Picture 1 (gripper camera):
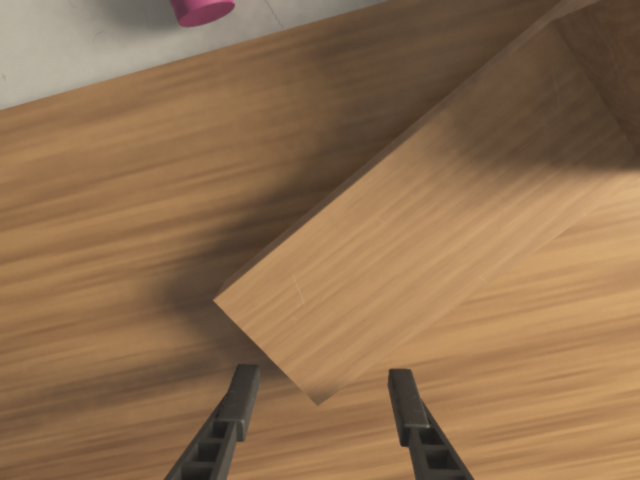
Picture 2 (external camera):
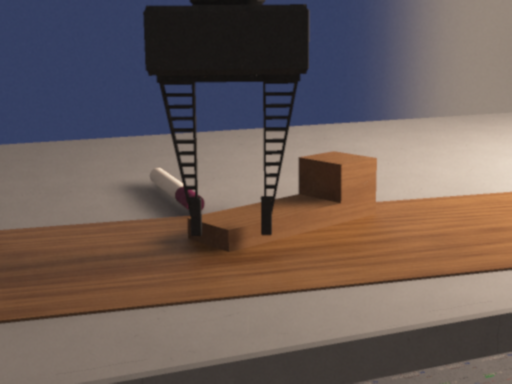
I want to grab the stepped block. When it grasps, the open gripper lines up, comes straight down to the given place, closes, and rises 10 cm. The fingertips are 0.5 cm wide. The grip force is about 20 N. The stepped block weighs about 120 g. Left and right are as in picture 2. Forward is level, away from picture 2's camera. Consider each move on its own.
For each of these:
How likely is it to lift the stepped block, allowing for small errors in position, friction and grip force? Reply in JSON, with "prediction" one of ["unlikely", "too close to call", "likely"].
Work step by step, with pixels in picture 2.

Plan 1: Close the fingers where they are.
Open fingertips: [202, 234] and [261, 234]
Their height above the table: 1.1 cm
Way in: clear.
The fingers overlap it by 0.6 cm from their tips.
They meet a corner or a slope.
That's too steep for friction to hold.
Answer: {"prediction": "unlikely"}

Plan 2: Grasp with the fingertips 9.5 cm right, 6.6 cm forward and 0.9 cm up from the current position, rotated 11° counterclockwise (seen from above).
Open fingertips: [325, 202] and [376, 199]
Their height above the table: 2.0 cm
Way in: clear.
Between the pads: nothing. They close 0.3 cm short of it.
Answer: {"prediction": "unlikely"}
